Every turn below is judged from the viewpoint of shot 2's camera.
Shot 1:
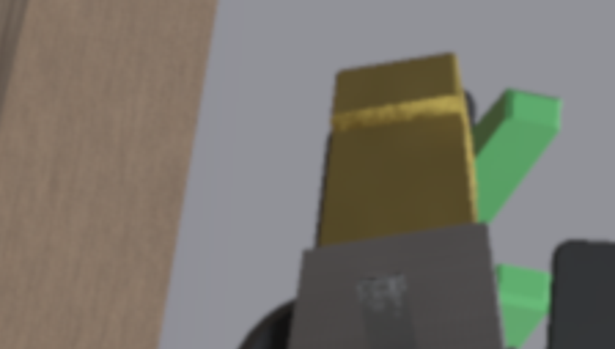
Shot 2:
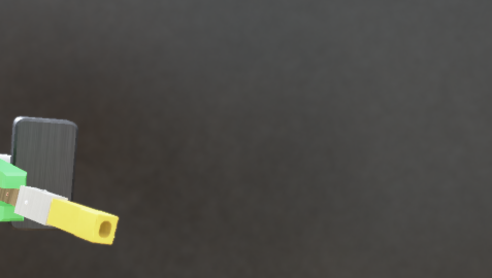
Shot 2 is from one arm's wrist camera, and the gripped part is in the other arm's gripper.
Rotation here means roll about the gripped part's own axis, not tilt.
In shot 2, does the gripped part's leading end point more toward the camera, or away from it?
toward
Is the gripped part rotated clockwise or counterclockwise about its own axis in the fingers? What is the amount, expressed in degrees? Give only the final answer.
9° clockwise
